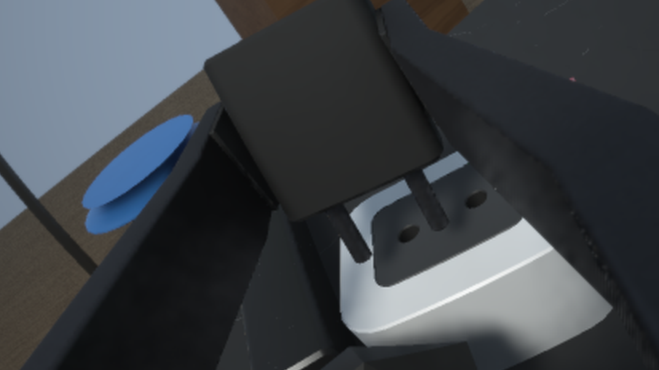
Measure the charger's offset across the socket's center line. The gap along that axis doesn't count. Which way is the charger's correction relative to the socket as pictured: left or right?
Right

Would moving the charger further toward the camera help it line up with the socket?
No

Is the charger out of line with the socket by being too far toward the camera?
Yes

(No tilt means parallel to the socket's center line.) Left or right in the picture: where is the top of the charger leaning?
Right

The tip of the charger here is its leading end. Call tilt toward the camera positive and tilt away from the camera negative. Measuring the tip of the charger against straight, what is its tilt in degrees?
+12°

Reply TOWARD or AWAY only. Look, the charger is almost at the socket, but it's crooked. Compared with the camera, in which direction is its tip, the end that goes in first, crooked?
TOWARD

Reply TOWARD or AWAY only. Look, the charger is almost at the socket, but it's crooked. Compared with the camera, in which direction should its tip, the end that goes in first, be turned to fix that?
AWAY
